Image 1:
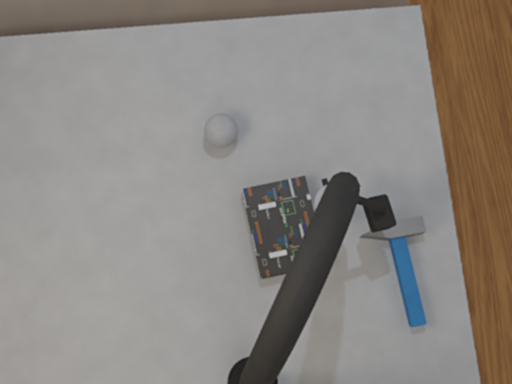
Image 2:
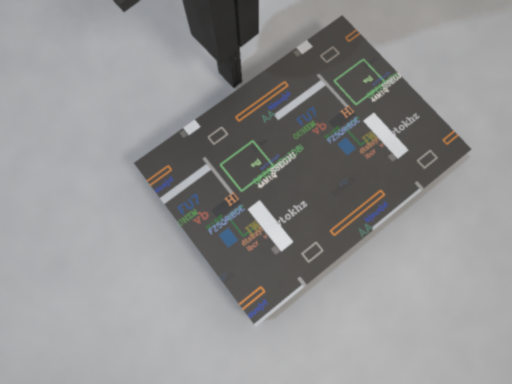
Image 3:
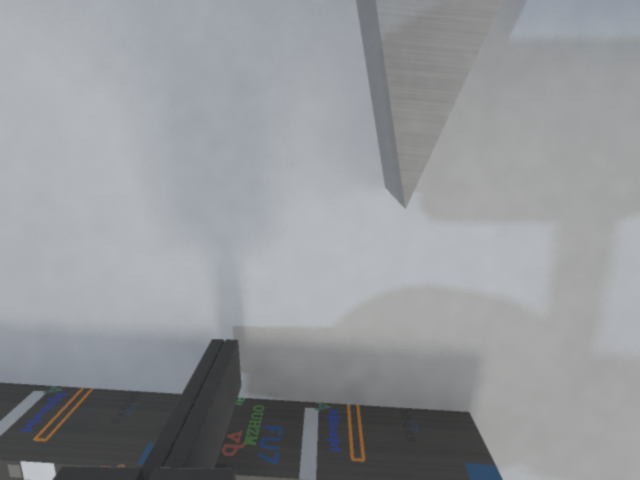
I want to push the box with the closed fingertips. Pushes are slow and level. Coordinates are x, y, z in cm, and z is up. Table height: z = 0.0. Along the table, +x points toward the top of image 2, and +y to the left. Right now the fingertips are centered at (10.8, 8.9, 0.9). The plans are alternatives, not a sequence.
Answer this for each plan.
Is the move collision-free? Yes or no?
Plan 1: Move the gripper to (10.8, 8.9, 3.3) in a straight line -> Yes
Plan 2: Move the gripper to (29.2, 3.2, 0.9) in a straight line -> No
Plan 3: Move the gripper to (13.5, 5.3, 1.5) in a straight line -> Yes
